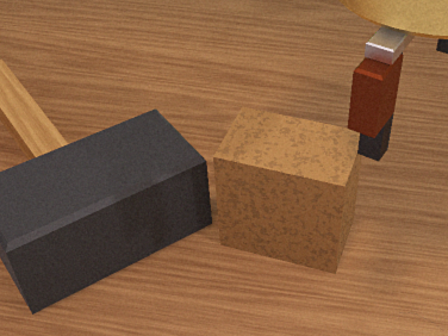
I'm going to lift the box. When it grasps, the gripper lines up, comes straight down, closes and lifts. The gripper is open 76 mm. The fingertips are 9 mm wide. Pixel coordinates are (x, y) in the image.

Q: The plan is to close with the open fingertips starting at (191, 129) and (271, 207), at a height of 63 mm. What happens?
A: It slips out as the fingers close.
